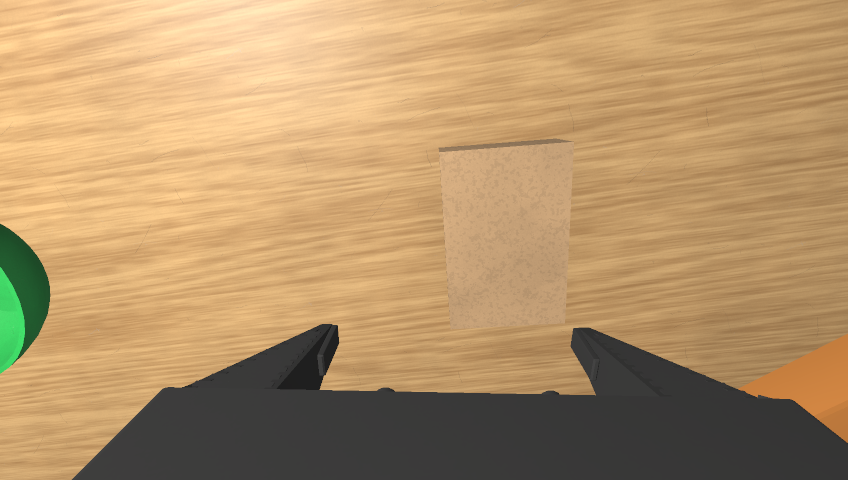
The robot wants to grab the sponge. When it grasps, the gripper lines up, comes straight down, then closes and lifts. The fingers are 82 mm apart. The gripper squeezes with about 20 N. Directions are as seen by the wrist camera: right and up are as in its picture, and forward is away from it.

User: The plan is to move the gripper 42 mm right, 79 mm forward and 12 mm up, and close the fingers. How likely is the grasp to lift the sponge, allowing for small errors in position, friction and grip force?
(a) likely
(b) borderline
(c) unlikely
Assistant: b
